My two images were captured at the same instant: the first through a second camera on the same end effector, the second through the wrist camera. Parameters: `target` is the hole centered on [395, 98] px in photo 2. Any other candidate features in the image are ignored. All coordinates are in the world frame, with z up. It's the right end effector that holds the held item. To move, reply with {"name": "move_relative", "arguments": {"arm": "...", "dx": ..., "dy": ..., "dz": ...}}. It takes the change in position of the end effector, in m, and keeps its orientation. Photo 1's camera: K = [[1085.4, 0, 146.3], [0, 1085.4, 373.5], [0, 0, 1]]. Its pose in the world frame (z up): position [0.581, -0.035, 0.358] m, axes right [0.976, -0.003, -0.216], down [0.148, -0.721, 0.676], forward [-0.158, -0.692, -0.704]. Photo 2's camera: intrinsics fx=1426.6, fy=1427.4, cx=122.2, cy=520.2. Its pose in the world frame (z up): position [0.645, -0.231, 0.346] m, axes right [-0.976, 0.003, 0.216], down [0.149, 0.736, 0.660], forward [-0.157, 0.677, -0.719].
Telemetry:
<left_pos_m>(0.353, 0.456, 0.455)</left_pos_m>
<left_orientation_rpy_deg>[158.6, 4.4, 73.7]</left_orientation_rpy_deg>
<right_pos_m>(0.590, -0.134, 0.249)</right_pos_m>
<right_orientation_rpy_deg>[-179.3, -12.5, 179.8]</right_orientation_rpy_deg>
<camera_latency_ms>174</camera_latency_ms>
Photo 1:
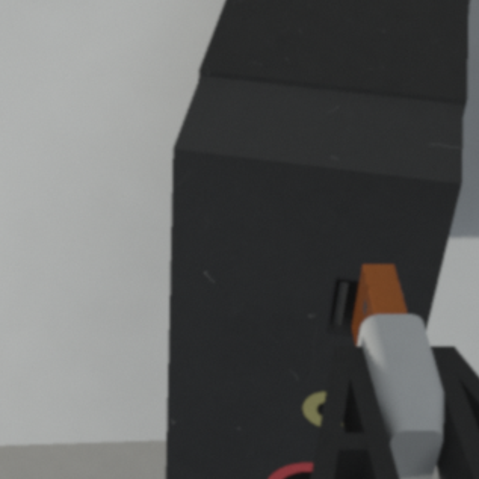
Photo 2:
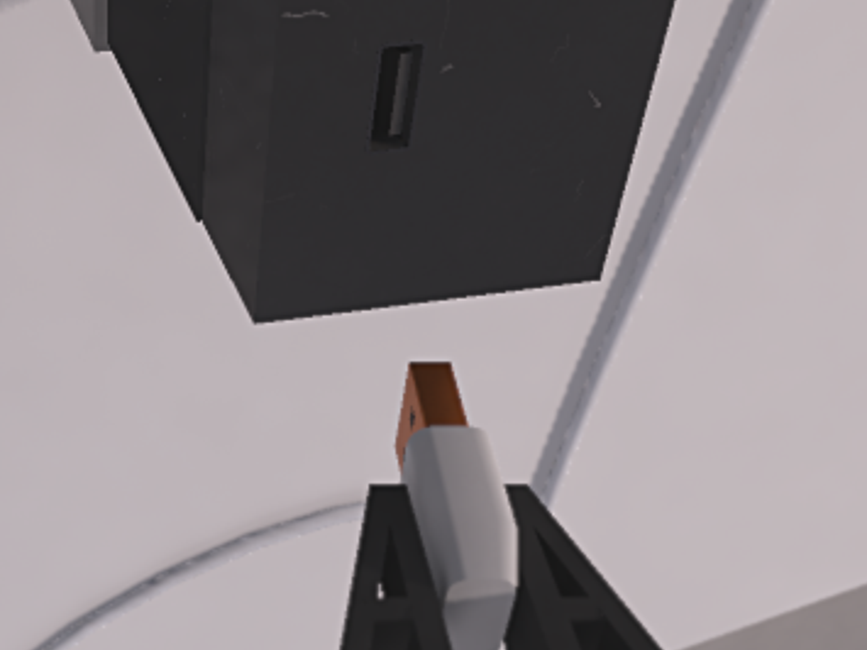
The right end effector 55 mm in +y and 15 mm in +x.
{"name": "move_relative", "arguments": {"arm": "right", "dx": 0.015, "dy": 0.055, "dz": 0.000}}

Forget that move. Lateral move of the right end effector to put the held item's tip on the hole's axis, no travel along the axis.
{"name": "move_relative", "arguments": {"arm": "right", "dx": -0.003, "dy": -0.023, "dz": 0.000}}
